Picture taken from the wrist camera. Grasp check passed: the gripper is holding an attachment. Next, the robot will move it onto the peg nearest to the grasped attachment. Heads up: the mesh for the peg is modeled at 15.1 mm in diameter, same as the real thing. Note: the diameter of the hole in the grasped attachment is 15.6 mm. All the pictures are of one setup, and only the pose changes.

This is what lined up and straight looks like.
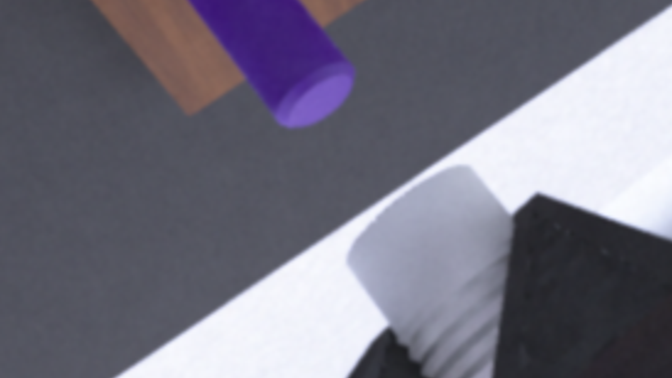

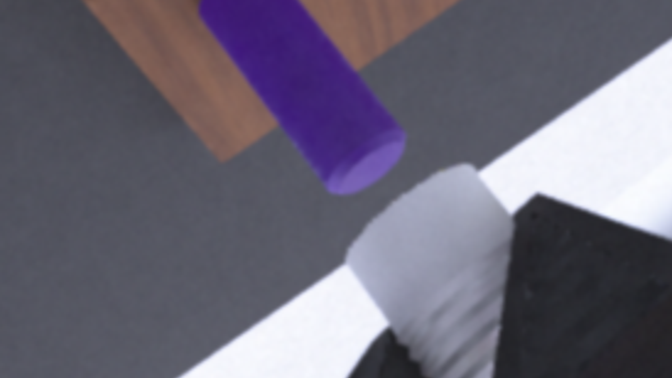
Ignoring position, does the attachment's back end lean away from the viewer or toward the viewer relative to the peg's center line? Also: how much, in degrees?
0°
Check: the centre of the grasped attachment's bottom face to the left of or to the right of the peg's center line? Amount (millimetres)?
0.2 mm right
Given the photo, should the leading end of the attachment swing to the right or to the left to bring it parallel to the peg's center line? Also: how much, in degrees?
0°
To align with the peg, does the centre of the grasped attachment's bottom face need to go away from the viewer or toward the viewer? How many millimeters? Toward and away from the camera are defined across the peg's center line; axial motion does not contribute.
0.0 mm
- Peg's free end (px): (372, 168)
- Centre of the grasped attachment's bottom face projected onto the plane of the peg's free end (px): (373, 167)

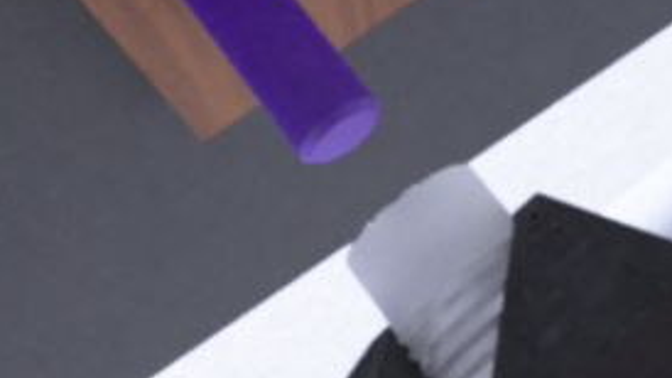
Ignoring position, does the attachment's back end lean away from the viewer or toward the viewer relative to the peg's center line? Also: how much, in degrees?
0°
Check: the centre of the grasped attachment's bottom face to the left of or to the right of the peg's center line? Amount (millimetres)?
0.4 mm right
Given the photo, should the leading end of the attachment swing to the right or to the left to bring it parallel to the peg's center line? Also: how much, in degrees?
0°
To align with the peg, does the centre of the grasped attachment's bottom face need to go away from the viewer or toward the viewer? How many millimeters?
2.4 mm toward
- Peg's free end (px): (345, 136)
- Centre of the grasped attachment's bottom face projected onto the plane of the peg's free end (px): (350, 139)

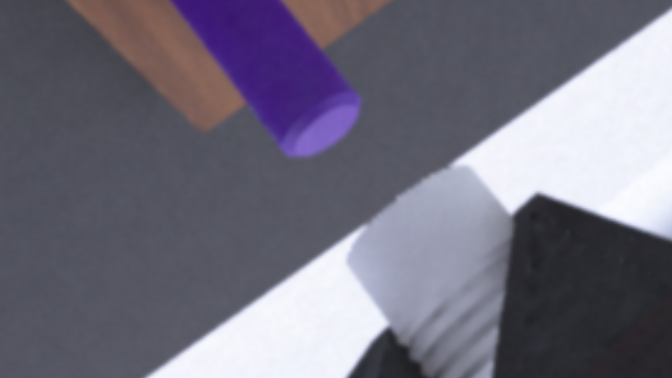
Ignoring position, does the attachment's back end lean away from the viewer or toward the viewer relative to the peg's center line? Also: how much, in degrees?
0°
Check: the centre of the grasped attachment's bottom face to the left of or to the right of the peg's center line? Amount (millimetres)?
2.1 mm right
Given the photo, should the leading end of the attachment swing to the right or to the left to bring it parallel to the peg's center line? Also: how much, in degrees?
0°
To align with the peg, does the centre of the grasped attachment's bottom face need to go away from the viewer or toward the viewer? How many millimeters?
0.5 mm away
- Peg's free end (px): (327, 130)
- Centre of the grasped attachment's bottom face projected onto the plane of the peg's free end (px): (336, 121)
